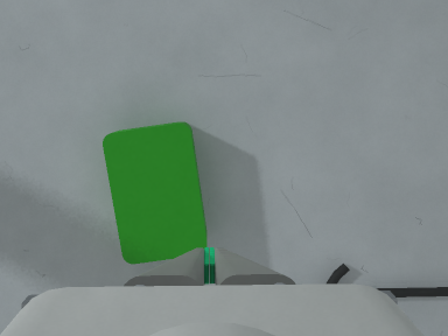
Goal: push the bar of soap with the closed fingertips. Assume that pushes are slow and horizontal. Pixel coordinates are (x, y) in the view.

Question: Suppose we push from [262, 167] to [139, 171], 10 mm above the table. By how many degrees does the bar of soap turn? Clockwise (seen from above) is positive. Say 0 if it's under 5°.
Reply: -36
